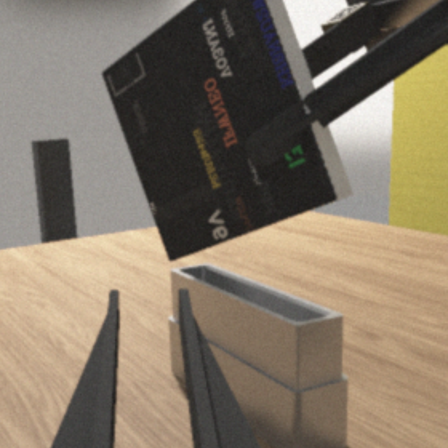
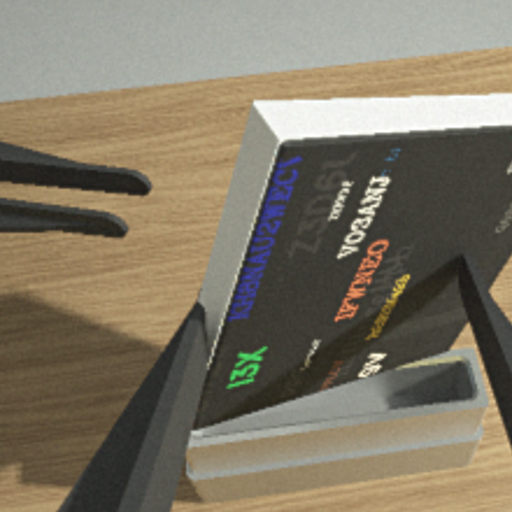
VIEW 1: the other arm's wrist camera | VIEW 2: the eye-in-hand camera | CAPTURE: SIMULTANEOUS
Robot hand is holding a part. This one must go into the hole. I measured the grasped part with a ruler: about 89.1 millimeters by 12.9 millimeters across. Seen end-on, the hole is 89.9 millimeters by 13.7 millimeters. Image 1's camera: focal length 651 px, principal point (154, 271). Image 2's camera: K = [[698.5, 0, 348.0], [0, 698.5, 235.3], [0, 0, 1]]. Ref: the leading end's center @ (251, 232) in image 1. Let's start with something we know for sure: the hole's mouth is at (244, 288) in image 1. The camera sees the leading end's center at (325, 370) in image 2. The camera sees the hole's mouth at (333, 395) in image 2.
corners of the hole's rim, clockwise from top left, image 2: (190, 394), (465, 358), (476, 396), (190, 435)
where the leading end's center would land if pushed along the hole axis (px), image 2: (327, 403)
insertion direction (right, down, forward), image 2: [0.00, 0.60, 0.80]

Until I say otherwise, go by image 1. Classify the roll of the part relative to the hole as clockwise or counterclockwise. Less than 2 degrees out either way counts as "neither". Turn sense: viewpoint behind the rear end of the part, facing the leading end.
counterclockwise

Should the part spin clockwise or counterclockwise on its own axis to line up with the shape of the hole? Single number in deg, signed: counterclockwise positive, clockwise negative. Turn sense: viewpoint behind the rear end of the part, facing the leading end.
-21
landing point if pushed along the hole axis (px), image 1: (252, 289)
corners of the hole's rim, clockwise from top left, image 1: (179, 269), (205, 265), (329, 314), (298, 321)
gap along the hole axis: 23.7 mm
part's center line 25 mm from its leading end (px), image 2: (353, 314)
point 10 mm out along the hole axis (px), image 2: (332, 382)

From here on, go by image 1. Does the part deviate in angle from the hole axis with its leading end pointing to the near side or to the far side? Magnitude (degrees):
12 degrees to the near side

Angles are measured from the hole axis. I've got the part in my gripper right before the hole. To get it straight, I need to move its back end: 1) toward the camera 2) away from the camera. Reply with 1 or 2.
1
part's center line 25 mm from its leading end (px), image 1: (230, 174)
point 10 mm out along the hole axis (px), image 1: (243, 265)

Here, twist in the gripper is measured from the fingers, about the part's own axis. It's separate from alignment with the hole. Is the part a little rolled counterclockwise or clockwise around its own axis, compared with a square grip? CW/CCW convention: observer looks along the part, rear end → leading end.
counterclockwise
